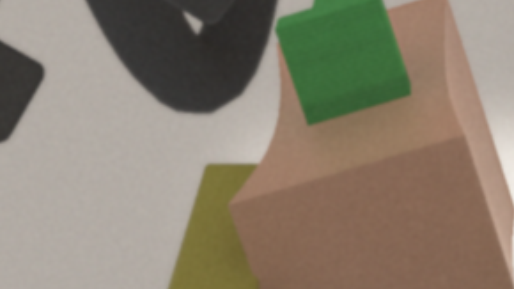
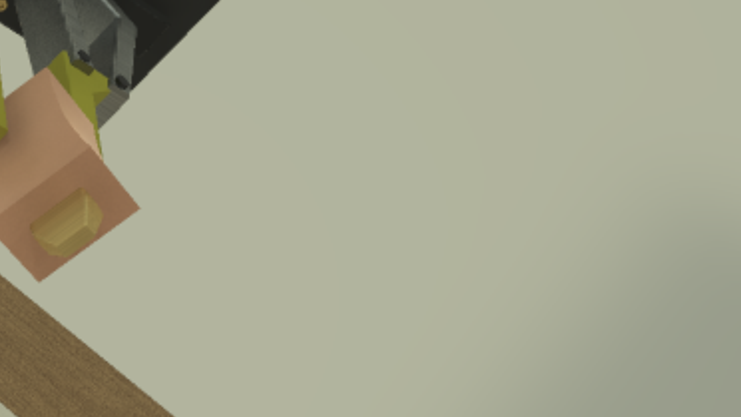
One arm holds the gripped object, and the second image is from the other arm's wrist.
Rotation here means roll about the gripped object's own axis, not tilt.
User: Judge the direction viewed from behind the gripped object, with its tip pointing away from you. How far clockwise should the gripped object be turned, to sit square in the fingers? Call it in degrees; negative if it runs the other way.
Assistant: 18
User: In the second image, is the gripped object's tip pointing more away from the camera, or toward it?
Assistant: Toward
